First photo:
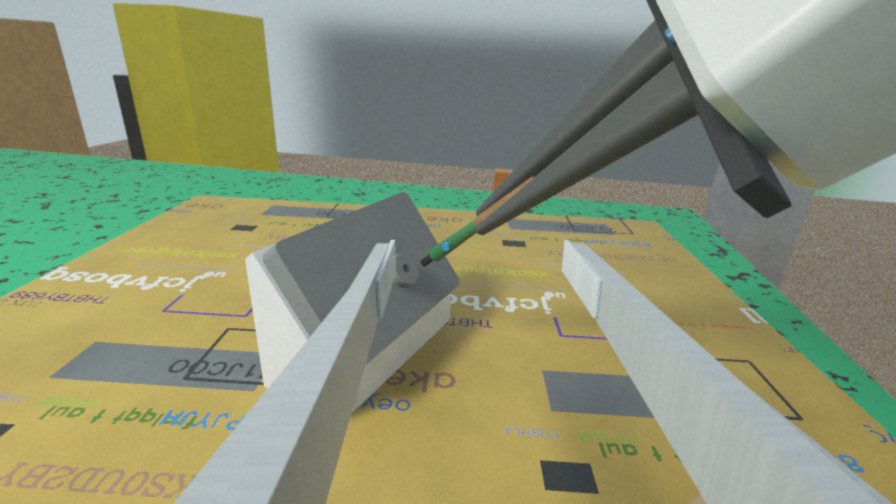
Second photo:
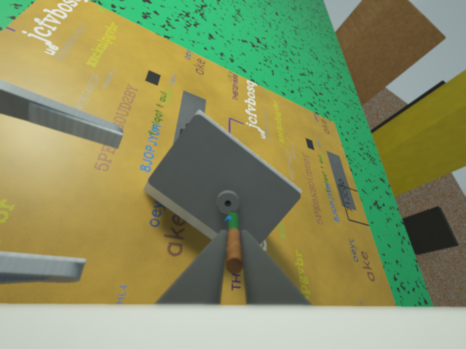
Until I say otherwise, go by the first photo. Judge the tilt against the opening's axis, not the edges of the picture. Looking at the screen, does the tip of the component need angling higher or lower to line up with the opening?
Higher
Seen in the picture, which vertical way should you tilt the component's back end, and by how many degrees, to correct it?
Down, 4°
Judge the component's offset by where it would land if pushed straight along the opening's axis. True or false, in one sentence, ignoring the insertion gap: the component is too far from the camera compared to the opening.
True, it is too far from the camera.
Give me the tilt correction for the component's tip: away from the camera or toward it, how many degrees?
Toward the camera, 2°
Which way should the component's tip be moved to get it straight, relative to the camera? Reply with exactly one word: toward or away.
toward
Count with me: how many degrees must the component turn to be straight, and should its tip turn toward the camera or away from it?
2 degrees, toward the camera.
